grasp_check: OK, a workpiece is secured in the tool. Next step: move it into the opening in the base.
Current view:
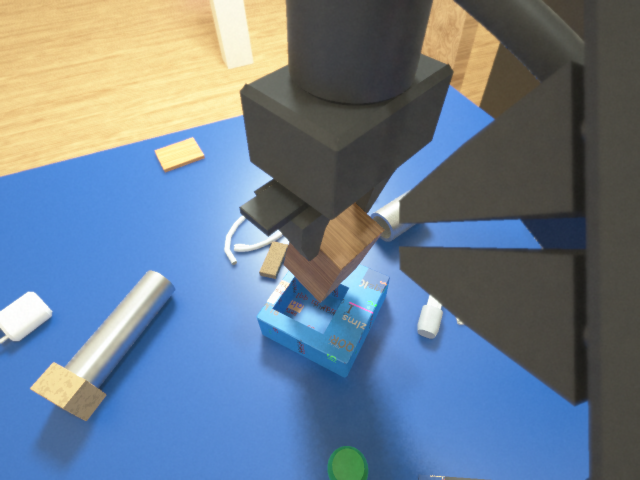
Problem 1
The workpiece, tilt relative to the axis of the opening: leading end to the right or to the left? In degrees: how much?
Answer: Left, 11°
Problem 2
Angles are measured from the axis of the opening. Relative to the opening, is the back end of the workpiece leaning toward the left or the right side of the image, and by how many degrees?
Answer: Toward the right side, 11 degrees
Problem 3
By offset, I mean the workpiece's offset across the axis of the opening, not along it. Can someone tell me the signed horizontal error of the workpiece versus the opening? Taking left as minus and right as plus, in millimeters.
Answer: +9 mm
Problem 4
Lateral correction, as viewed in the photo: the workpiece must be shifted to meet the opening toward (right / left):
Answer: Left
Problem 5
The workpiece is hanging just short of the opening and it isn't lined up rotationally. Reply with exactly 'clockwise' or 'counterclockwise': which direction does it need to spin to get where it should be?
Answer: counterclockwise
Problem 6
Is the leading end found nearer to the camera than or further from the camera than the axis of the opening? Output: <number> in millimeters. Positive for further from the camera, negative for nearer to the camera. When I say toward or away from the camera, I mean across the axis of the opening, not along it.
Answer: 15
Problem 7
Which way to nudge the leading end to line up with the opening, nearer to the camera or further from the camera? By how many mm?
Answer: Nearer, 15 mm
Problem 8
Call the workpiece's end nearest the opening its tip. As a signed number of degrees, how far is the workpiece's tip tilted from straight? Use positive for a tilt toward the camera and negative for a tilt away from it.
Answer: -15°
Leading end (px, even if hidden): [319, 267]
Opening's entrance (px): [311, 298]
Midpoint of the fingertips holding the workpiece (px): [335, 233]
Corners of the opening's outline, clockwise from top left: [301, 266], [349, 287], [323, 334], [272, 308]
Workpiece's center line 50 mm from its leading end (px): [331, 243]
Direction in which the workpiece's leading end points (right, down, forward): [-0.15, 0.43, 0.89]
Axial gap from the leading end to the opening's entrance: 24 mm
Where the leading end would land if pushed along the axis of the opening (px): [320, 282]
